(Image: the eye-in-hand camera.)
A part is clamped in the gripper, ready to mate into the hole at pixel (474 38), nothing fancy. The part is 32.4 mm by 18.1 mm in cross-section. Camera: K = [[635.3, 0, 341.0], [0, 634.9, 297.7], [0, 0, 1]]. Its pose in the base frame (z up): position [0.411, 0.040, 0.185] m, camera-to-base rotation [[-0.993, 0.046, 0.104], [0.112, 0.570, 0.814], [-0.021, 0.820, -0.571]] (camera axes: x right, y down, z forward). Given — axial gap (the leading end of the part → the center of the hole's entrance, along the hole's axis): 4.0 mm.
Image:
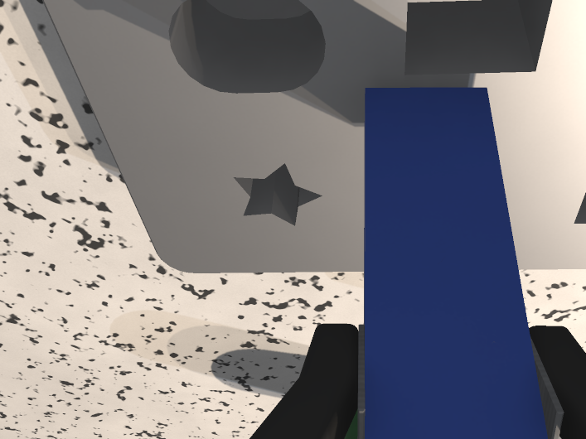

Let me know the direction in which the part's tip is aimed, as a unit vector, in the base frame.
[0.00, 0.00, -1.00]
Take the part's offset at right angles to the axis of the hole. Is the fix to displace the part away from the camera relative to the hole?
No
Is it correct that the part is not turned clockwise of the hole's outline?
No
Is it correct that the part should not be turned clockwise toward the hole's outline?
Yes
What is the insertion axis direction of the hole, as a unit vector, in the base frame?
[0.00, 0.00, -1.00]
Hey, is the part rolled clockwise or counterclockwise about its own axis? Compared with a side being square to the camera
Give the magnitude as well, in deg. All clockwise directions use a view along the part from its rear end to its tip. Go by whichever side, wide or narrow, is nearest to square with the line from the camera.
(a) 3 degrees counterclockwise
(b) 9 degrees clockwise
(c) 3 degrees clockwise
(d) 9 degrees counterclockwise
b
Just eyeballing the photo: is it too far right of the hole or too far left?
It's too far left.
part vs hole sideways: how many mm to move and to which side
16 mm, right
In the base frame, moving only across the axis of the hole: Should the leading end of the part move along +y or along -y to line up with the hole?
-y
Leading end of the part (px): (422, 115)
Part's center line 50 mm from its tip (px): (433, 255)
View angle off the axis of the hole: 34 degrees
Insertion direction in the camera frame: [0.02, -0.82, 0.57]
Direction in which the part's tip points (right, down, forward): [0.02, -0.82, 0.57]
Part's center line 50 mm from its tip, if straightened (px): (433, 255)
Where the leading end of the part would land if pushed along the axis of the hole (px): (422, 105)
